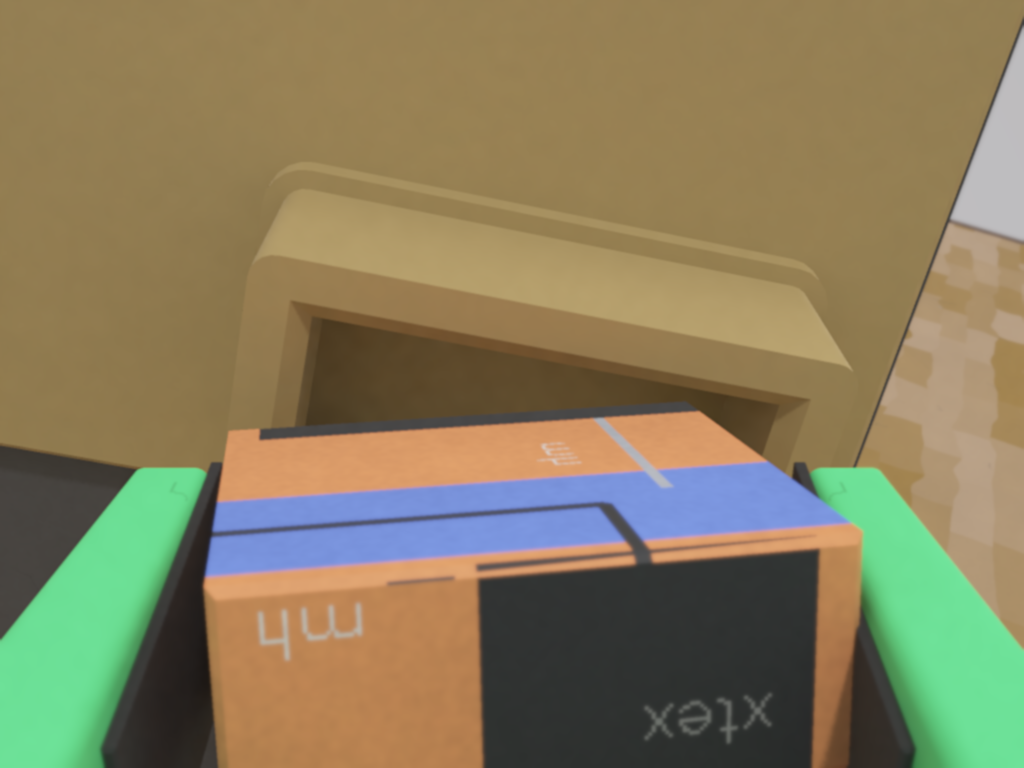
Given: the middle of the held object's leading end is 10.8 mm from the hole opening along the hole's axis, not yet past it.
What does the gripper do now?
Tilt the held object's back end 9° left and 13° away from the camera, pivoting on its leading end. Turn it 12° clockwise, as seen from its back end. Shift the held object 5.5 mm right and 3.0 mm away from the camera. Then push it straight in.
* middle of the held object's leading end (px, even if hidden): (466, 502)
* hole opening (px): (526, 470)
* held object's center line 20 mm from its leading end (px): (506, 589)
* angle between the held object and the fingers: 19°
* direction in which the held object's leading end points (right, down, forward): [-0.18, -0.21, 0.96]
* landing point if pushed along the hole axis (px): (468, 443)
